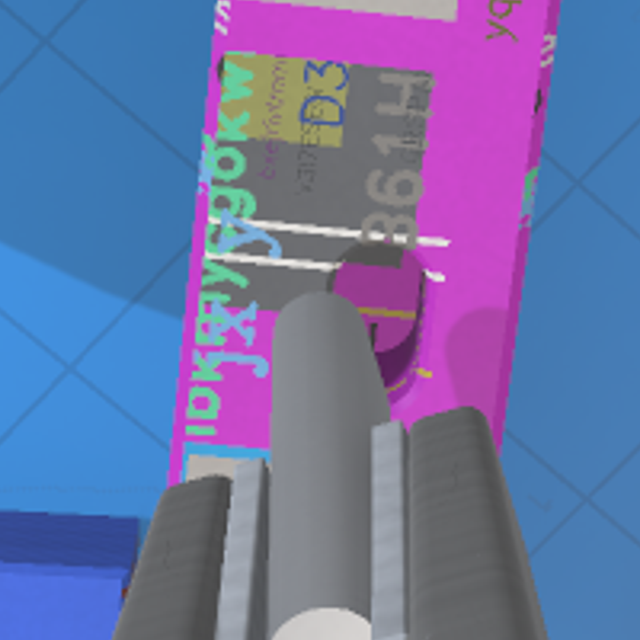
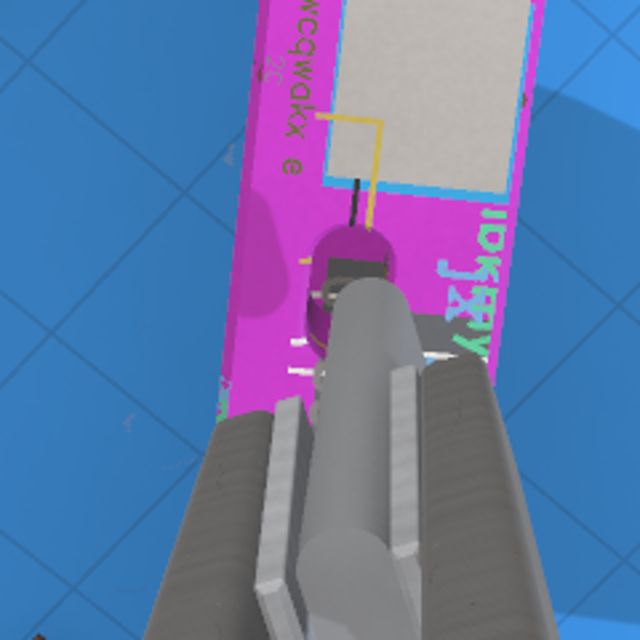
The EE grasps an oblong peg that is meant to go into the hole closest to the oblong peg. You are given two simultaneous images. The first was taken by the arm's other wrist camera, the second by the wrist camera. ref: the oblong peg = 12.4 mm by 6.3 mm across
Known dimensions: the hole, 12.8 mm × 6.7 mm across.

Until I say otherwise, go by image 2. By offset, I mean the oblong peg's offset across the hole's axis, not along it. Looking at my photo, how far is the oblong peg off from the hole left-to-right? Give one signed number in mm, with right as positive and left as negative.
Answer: +3 mm
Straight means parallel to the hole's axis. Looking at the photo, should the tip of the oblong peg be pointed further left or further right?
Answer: It should be pointed further left.
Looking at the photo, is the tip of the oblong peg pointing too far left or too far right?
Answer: It's pointing too far right.
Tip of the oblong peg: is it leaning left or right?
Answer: Right.
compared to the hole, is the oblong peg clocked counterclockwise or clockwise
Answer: counterclockwise
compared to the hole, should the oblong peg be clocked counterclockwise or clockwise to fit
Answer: clockwise
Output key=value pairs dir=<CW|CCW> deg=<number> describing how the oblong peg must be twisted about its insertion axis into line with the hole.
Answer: dir=CW deg=22
